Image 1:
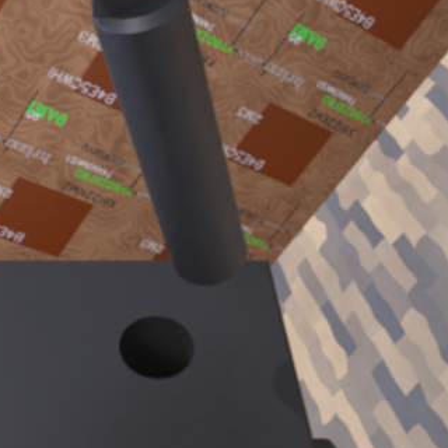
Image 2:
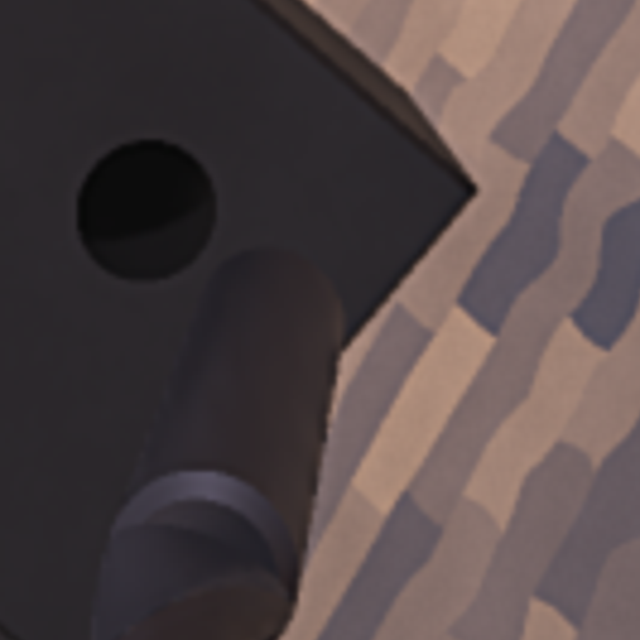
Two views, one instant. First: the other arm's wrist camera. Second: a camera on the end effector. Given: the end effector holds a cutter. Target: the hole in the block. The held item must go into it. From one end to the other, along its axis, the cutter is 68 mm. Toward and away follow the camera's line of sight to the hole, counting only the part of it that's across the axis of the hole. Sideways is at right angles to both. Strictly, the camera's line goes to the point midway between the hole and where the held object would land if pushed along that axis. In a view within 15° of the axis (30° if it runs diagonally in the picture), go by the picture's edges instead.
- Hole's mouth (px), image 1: [156, 346]
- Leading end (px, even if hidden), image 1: [210, 258]
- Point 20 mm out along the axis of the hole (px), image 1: [160, 191]
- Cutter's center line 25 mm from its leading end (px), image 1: [153, 56]
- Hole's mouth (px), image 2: [146, 210]
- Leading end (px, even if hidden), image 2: [271, 319]
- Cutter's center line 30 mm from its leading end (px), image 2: [202, 572]
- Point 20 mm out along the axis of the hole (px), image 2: [199, 365]
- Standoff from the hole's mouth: 10.2 mm
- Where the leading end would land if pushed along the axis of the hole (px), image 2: [238, 244]
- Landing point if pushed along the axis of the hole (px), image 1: [204, 331]
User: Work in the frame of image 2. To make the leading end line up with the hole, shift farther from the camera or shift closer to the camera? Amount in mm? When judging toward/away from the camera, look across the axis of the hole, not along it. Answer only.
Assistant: Closer, 3.8 mm
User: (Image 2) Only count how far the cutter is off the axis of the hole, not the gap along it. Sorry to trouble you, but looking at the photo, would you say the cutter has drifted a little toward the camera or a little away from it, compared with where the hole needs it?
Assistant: away
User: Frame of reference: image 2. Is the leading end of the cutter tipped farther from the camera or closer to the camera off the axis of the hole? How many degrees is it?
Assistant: Farther, 10 deg
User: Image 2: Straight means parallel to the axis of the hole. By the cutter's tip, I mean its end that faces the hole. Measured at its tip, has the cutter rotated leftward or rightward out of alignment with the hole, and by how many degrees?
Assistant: Rightward, 12°
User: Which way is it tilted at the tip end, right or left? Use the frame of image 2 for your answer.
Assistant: right
